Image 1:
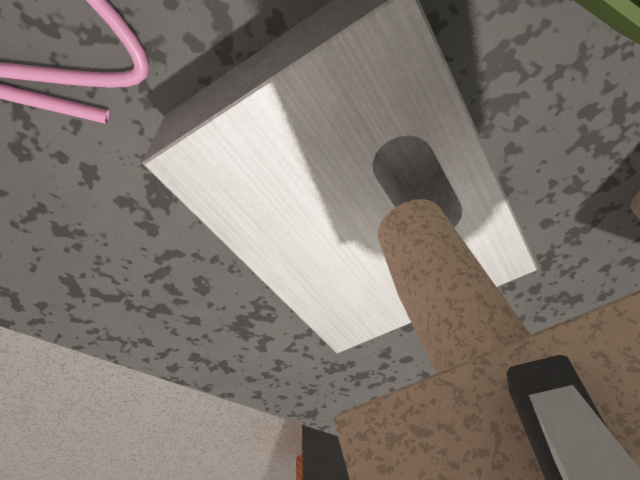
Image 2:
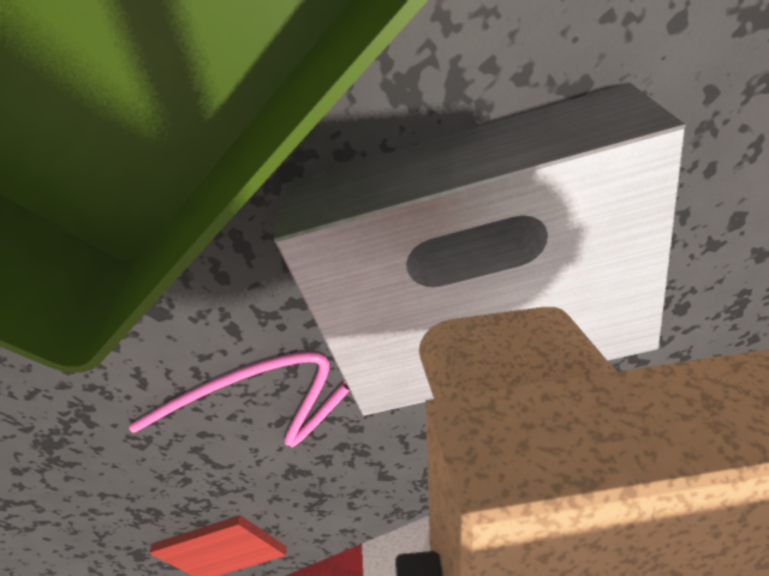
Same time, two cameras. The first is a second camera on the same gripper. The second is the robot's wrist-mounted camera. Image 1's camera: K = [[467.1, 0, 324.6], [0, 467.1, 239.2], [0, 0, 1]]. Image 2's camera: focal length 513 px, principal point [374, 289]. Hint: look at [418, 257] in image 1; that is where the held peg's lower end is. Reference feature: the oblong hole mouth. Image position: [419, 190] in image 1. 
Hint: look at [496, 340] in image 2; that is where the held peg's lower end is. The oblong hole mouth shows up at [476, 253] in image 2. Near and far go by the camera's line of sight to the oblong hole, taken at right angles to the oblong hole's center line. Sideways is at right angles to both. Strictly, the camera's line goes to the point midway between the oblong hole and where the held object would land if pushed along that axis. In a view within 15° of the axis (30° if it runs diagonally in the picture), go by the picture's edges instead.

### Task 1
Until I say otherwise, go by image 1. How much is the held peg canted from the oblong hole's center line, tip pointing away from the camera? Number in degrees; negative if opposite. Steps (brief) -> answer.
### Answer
If it were straight, the held peg would be seen about 44° from end-on
It's seen about 49° from end-on
Its tail end leans 49 - 44 = 5° farther from the camera, so its tip points closer to the camera
Answer: -5
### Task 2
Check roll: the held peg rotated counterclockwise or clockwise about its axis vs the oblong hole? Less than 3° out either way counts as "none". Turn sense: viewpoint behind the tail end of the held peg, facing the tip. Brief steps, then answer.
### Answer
Across its tip, its midline runs from [389, 270] to [448, 245]
Matched to the oblong hole, that would run from [391, 274] to [447, 240]
So it's rolled about 13° clockwise
Answer: clockwise
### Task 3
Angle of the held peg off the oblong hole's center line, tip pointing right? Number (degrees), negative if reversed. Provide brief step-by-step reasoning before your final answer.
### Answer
Tip at [418, 257]
50 mm back along its center line: [522, 436]
If it were straight, that would be at [475, 441]
The difference has a component of 47.1 px right
At about 5.59 px/mm, that's 47.1 / 5.59 = 8.4 mm
Its tail end leans asin(8.4 / 50) = 10° that way, so its tip points left
Answer: -10
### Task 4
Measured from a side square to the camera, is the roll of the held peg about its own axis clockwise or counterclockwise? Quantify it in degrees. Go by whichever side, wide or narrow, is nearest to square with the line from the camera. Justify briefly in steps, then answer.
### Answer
Across its tip, its midline runs from [389, 270] to [448, 245]
Square to the camera, that would run from [390, 273] to [447, 241]
So it's rolled about 9° clockwise
Answer: clockwise, 9°
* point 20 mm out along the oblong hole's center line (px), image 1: [434, 231]
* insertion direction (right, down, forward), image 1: [-0.05, -0.64, 0.77]
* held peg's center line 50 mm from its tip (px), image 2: [594, 509]
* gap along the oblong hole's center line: 29.4 mm
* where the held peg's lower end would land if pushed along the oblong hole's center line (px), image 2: [472, 269]
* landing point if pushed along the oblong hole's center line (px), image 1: [399, 194]
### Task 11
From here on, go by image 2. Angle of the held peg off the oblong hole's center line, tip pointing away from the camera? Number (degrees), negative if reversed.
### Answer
8
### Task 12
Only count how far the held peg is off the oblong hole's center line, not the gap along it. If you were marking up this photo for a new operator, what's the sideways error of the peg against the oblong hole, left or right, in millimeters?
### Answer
Left, 2.8 mm
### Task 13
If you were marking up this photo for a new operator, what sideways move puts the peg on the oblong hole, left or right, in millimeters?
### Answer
Right, 2.8 mm
